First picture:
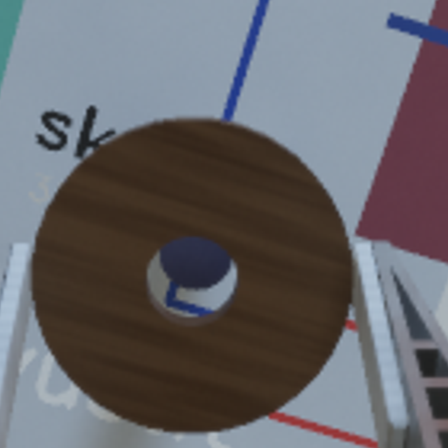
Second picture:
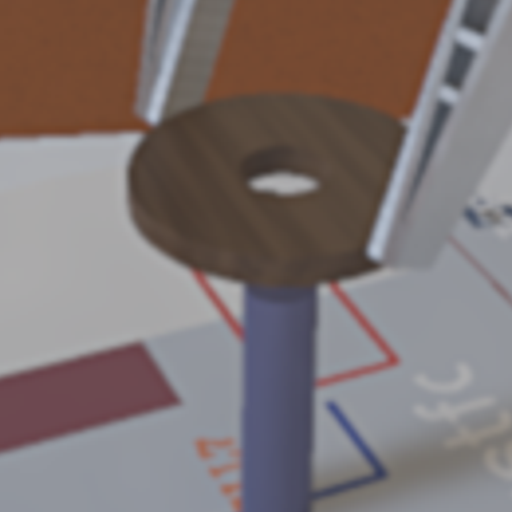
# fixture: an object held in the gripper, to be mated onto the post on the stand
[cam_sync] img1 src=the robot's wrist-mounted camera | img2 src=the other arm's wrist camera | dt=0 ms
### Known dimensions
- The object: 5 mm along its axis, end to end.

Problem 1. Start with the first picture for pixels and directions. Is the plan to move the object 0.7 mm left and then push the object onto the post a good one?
No. That move goes the wrong way. Move the object 0.7 mm right. Then guide it straight on.
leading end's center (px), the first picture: (192, 273)
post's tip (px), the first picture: (196, 254)
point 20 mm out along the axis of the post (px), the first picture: (197, 285)
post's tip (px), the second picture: (280, 280)
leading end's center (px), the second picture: (283, 199)
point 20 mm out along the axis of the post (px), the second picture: (282, 161)
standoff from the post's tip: 14.3 mm
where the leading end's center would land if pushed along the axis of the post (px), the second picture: (282, 283)
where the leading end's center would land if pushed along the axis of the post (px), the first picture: (192, 252)
